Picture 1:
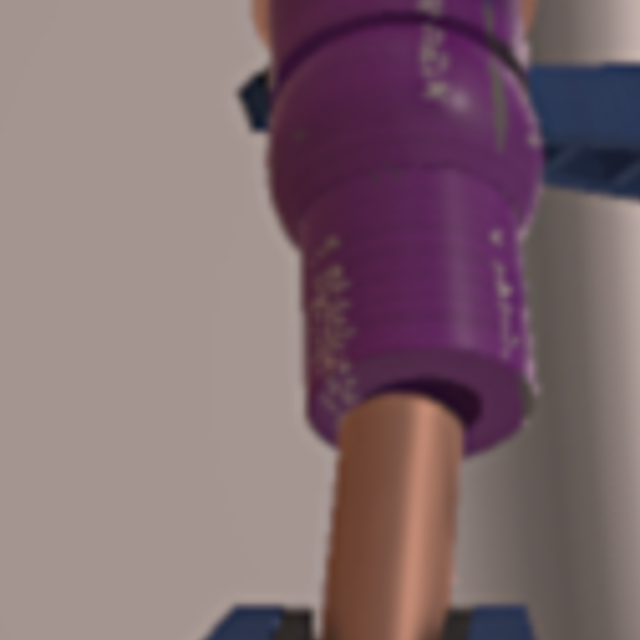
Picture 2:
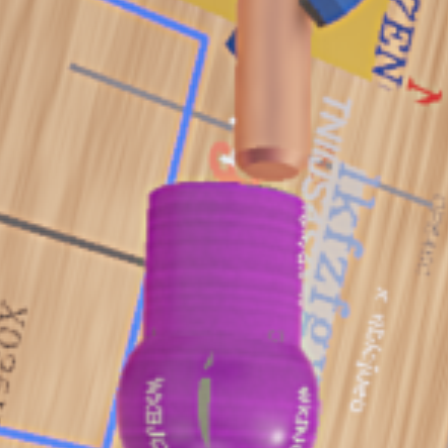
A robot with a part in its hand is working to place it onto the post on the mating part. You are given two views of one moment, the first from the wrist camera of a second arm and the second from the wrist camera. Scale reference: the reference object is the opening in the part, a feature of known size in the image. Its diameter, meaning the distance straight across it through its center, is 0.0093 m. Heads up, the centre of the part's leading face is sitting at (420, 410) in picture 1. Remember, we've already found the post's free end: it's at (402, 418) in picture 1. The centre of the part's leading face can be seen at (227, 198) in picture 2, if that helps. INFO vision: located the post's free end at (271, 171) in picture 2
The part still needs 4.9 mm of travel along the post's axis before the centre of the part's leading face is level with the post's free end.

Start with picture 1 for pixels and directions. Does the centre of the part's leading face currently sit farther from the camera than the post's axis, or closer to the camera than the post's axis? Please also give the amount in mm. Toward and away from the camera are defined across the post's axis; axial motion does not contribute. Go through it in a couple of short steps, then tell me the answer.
Picture 1: leading end at (420, 410), post at (402, 418)
Picture 2: leading end at (227, 198), post at (271, 171)
Let g be the gap along the axis, d the offset away from picture 1's camera, and s the offset to the right in picture 1
s ≈ 1.3 mm
In picture 1 it looks 0.7 mm out along the axis: 0.83 g - 0.56 d = 0.7
In picture 2 it looks -4.7 mm across the axis (right is positive): -0.87 d + 0.49 s = -4.7
Solving: g = 5.0 mm, d = 6.1 mm
So: Farther, 6.1 mm

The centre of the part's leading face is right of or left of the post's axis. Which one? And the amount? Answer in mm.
Right, 1.3 mm

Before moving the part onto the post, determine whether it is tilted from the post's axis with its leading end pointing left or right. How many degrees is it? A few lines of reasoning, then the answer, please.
Leading end at (420, 410)
30 mm back along its center line: (400, 93)
If it were straight, that would be at (444, 106)
The difference has a component of 45.2 px left
At about 12.33 px/mm, that's 45.2 / 12.33 = 3.7 mm
Its back end leans asin(3.7 / 30) = 7° that way, so its leading end points right
So: Right, 7°

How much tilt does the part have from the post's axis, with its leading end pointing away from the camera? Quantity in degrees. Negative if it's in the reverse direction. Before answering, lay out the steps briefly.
Leading end at (420, 410)
30 mm back along its center line: (400, 93)
If it were straight, that would be at (444, 106)
The difference has a component of 11.3 px closer to the camera
At about 8.3 px/mm, that's 11.3 / 8.3 = 1.4 mm
Its back end leans asin(1.4 / 30) = 3° that way, so its leading end points farther from the camera
So: 3
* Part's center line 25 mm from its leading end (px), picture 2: (218, 426)
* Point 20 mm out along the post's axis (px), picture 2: (268, 343)
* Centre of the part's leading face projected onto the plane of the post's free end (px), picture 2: (228, 156)
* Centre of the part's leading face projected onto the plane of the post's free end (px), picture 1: (416, 466)

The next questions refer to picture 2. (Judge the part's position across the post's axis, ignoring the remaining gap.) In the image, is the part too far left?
Yes

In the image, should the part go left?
No
